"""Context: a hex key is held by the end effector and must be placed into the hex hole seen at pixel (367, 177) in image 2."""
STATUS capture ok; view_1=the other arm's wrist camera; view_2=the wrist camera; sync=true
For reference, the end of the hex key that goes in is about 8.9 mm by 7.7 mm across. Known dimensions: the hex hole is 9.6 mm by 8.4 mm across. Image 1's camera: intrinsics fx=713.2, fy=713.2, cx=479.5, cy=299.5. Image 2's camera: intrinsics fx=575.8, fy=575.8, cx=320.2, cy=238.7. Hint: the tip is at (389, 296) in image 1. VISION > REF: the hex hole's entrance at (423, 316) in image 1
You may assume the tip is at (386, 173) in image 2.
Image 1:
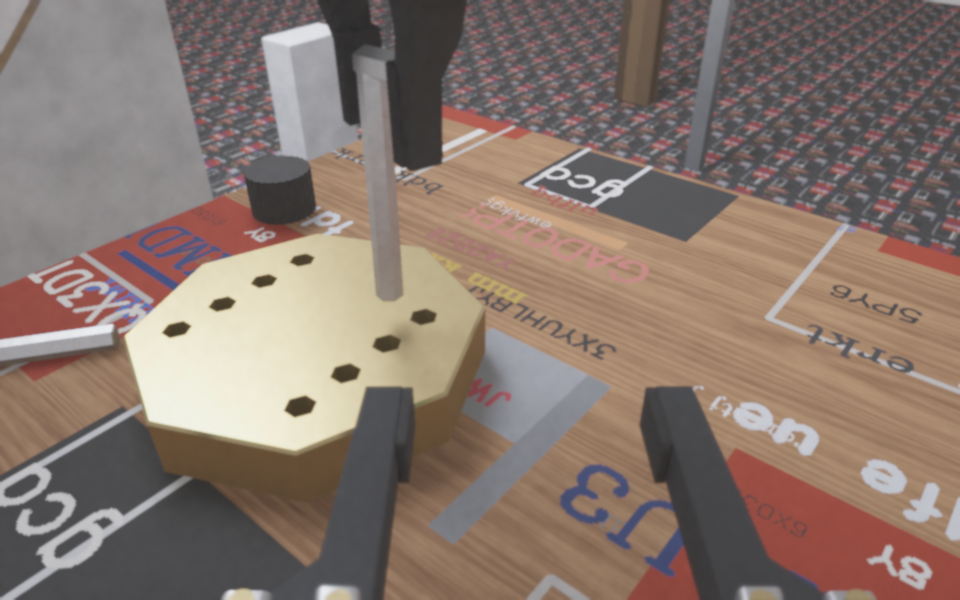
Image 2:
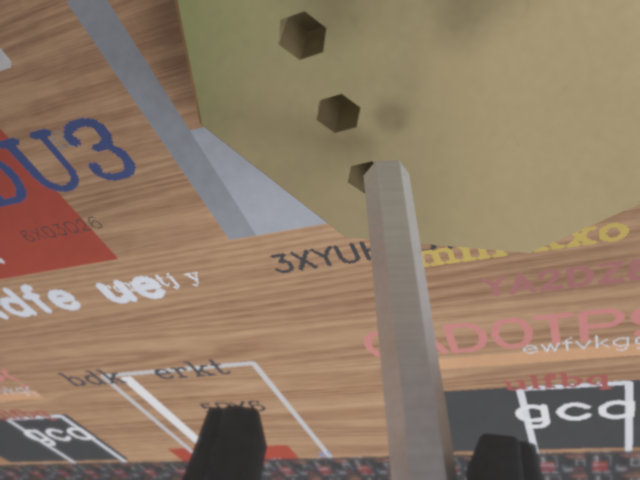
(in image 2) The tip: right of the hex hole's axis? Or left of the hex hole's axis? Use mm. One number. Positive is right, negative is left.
4

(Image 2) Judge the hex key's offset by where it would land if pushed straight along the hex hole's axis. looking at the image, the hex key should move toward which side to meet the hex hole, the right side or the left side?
the left side

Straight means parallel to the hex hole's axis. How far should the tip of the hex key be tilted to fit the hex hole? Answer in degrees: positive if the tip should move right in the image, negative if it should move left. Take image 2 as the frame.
+8°

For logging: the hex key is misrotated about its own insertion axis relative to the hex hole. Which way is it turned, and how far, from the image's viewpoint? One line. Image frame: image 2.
clockwise 22 degrees

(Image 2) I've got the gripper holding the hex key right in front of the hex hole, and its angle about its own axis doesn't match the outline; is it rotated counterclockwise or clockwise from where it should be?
It's rotated 22° clockwise from where it should be.

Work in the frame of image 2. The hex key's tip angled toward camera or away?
toward

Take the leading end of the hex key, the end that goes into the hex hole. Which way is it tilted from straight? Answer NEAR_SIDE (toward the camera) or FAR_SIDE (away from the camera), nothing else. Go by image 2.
NEAR_SIDE

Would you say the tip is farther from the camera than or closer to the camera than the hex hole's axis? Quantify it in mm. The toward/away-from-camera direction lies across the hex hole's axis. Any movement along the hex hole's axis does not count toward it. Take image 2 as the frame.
Closer, 10 mm

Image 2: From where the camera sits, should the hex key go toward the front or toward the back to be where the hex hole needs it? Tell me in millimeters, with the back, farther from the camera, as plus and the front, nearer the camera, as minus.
+10 mm
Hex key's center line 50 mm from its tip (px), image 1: (377, 140)
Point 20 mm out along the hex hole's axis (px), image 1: (420, 265)
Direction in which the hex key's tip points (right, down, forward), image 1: [0.02, 0.90, 0.43]
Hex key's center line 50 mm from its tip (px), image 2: (417, 423)
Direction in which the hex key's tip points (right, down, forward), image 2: [-0.02, -0.79, 0.62]
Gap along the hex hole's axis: 9 mm
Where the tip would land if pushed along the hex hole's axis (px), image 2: (388, 144)
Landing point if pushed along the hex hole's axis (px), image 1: (392, 319)

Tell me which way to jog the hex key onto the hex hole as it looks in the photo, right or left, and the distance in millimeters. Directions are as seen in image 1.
Right, 10 millimeters

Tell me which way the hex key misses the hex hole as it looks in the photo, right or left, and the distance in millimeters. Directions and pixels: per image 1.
Left, 10 millimeters

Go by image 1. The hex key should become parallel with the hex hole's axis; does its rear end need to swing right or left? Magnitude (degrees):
Left, 1°
